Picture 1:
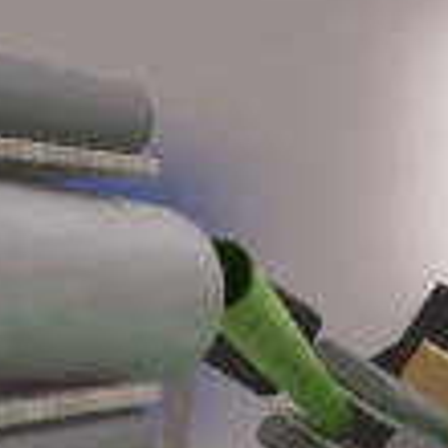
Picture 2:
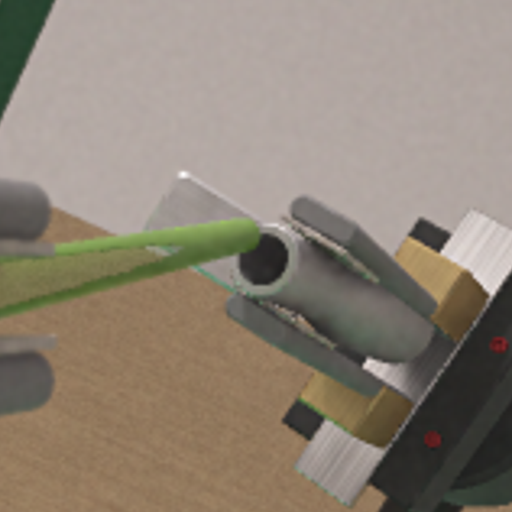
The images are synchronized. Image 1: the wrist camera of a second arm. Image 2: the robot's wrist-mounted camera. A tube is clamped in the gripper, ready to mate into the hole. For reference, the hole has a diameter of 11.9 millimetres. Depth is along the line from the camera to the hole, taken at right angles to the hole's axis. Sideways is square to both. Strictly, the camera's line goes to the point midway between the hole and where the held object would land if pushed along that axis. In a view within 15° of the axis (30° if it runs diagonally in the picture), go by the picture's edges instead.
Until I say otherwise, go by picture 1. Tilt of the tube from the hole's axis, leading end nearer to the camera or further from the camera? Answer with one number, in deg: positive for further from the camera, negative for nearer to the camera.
-17
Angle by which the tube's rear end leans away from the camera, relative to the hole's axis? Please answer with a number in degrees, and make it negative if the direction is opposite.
17
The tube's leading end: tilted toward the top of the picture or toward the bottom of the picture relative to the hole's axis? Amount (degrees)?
up, 8 deg
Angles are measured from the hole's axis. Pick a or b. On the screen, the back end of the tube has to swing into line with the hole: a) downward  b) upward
b
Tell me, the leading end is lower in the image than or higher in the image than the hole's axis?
higher
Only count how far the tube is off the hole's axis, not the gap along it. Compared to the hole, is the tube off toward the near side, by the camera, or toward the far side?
Toward the near side, 1.6 mm.
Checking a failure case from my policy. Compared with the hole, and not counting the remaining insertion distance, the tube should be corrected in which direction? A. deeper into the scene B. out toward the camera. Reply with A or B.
A
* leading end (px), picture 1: (217, 275)
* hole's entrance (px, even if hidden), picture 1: (144, 297)
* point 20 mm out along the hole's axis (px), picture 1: (240, 307)
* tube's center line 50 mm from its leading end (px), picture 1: (274, 343)
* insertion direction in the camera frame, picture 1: [-0.47, -0.06, -0.88]
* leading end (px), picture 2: (243, 235)
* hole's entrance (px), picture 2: (263, 259)
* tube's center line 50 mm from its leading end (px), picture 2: (186, 246)
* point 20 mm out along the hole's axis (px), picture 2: (226, 241)
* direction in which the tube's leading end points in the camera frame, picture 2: [0.37, -0.10, 0.92]
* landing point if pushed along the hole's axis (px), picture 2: (262, 245)
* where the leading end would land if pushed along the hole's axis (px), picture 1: (164, 267)
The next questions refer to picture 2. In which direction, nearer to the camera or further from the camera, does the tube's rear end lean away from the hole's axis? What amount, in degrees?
nearer, 17 deg
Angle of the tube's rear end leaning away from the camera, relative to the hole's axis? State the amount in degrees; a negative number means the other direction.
-17
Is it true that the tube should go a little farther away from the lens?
No
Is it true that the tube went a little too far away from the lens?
Yes
